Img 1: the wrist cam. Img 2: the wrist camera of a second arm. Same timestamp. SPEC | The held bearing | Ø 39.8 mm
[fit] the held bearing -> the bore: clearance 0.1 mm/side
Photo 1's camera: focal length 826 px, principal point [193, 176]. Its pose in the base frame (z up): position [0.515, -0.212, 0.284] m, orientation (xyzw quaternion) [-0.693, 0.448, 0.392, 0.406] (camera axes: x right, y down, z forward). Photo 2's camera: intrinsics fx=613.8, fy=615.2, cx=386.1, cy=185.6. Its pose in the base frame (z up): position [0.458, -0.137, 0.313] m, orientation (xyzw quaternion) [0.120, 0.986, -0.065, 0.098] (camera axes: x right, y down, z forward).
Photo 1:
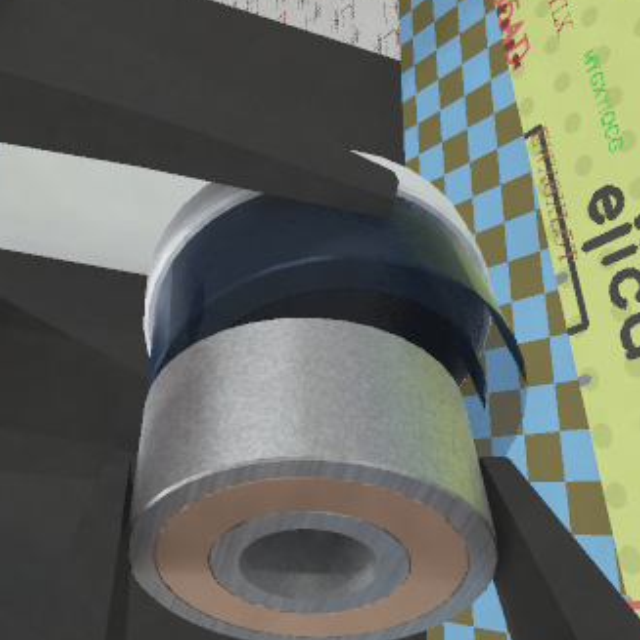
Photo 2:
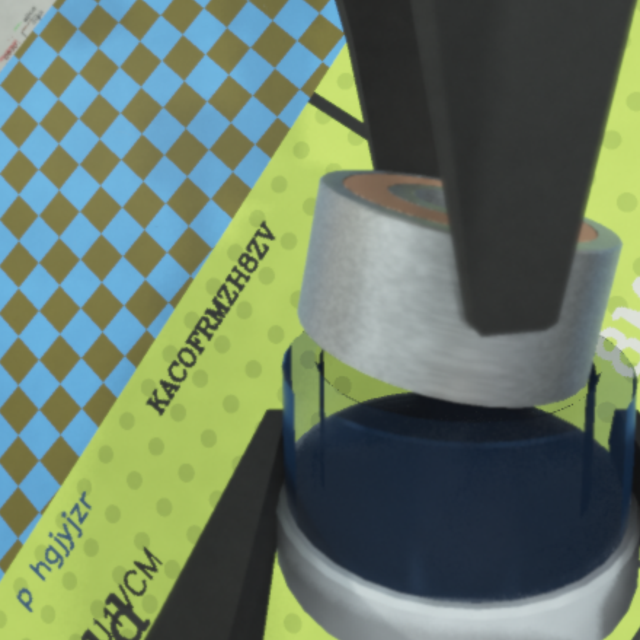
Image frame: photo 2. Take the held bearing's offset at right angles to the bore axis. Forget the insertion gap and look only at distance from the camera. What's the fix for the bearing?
Move it away from the camera.

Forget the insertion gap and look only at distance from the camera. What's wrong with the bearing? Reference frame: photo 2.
Too close to the camera.

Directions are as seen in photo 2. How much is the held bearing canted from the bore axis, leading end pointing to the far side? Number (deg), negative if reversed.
+1

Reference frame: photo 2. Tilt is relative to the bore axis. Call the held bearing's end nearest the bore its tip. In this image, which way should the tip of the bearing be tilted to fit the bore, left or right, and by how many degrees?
Right, 11 degrees

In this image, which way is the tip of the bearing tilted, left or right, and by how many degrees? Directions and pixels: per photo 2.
Left, 11 degrees
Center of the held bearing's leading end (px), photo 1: [302, 427]
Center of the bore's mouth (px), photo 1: [335, 415]
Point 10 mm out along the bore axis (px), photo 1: [347, 473]
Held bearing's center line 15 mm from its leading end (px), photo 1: [307, 541]
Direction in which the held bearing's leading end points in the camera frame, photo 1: [0.07, -0.61, 0.79]
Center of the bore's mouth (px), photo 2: [454, 351]
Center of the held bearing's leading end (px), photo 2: [441, 328]
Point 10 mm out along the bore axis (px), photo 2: [455, 285]
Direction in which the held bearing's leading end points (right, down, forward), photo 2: [-0.18, 0.97, 0.16]
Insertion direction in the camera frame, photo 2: [0.00, 0.99, 0.13]
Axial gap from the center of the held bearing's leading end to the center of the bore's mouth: 5.7 mm
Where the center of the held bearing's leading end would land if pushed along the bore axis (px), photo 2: [440, 367]
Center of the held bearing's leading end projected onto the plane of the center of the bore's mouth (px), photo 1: [297, 395]

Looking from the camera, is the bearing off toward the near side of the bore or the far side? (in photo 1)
Near side
